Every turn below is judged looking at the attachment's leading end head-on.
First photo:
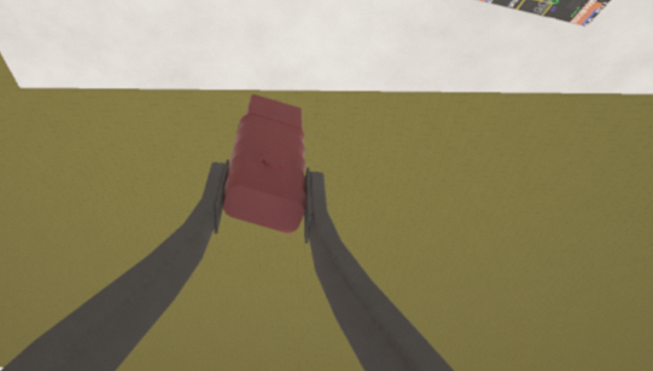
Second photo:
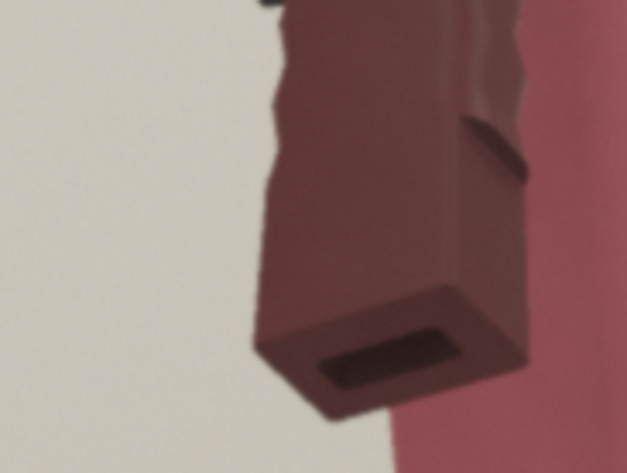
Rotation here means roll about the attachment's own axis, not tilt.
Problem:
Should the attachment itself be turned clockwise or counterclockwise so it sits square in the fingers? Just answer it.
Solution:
clockwise
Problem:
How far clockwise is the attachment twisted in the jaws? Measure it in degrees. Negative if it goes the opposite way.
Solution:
-12
